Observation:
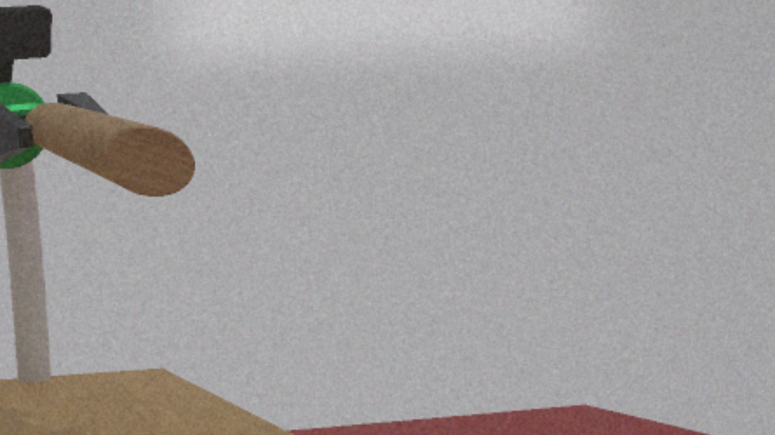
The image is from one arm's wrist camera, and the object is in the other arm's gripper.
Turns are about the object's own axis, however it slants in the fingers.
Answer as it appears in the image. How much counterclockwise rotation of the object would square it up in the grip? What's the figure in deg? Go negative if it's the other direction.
19
